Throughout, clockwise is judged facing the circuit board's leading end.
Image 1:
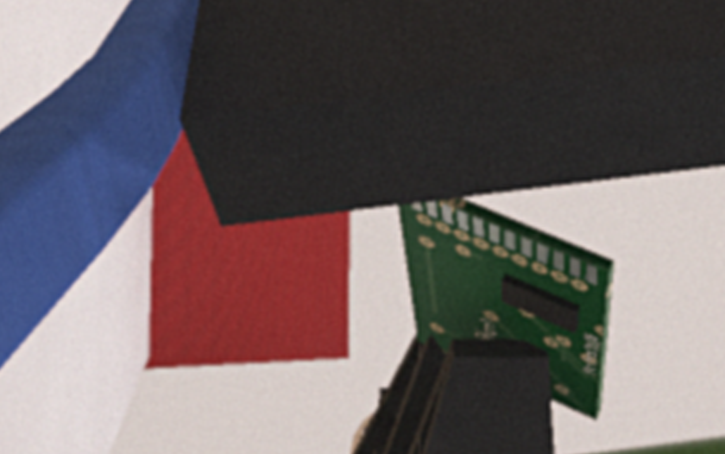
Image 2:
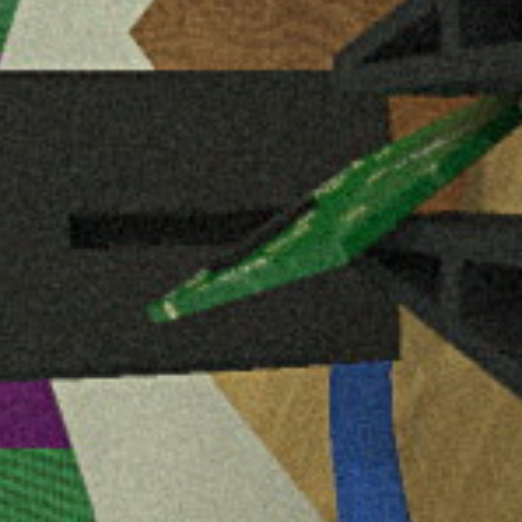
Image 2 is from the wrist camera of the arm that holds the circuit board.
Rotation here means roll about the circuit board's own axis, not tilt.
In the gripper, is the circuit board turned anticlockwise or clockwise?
clockwise
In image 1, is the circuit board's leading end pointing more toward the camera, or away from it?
toward
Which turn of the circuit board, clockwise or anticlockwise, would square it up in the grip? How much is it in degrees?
anticlockwise, 31°
